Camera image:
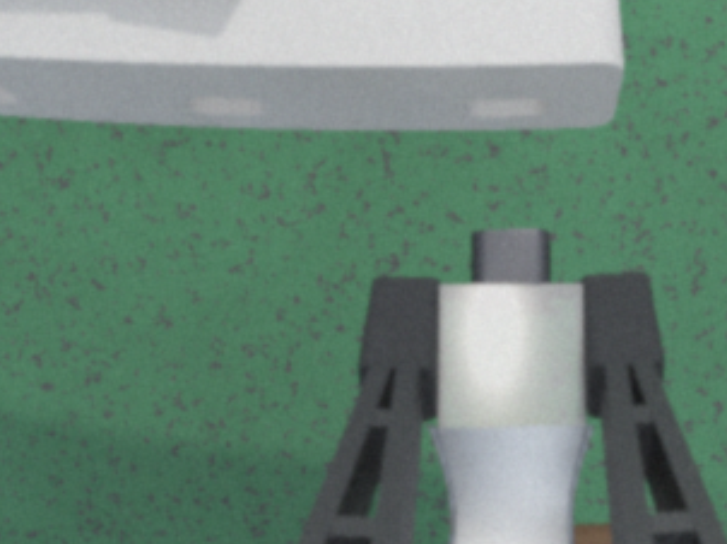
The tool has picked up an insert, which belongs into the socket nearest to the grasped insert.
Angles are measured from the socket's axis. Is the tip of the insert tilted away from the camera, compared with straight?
No
